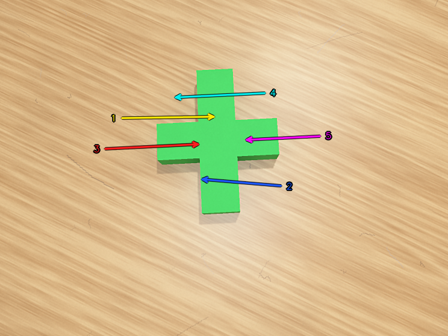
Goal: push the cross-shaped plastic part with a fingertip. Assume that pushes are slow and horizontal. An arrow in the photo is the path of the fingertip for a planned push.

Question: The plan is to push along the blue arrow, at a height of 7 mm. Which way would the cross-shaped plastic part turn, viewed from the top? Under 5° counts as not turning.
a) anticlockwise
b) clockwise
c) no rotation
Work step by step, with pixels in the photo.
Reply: The push goes from [280, 185] to [202, 179].
In the photo, it goes mostly left.
The center of mass is at [218, 141].
The push's line passes below the center of mass.
Pushing left, below the center of mass, turns it clockwise.
Answer: b
